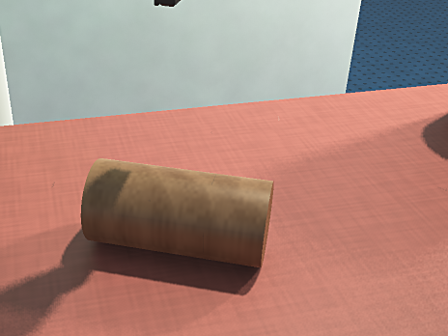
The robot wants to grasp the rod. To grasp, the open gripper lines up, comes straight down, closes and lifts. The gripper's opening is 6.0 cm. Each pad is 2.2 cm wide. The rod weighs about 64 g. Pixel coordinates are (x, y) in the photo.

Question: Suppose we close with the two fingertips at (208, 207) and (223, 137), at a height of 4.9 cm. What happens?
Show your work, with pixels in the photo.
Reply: Way in: clear.
Between the pads: nothing. They close 0.9 cm short of it.
Answer: The fingers miss it, and close on air.
